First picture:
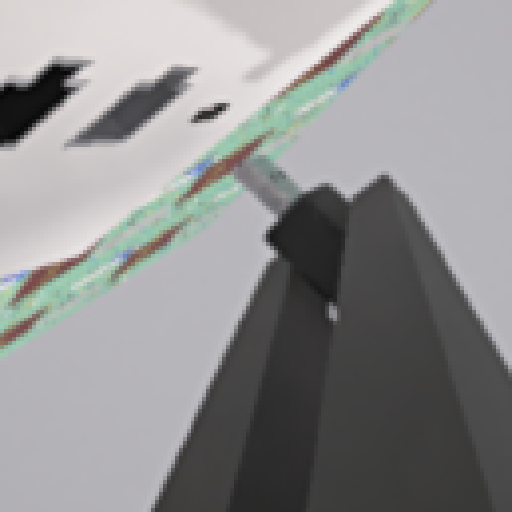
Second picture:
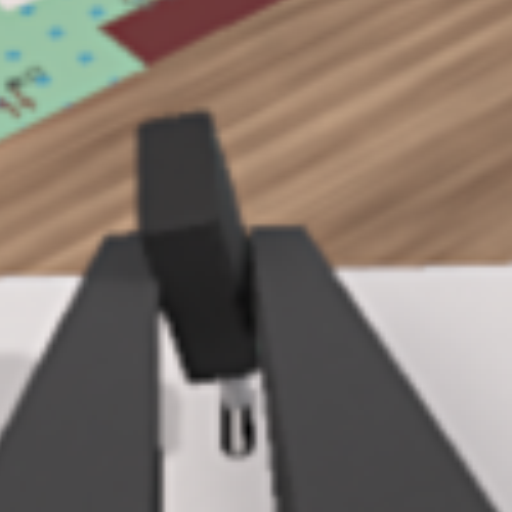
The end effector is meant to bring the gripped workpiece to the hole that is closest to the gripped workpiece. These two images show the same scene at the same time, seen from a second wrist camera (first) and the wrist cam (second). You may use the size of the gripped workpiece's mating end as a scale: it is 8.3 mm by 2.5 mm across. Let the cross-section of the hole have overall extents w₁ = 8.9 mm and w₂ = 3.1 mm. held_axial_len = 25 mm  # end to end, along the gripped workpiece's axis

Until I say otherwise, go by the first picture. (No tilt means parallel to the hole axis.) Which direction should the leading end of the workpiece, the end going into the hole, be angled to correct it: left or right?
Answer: right
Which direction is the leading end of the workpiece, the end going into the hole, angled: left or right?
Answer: left
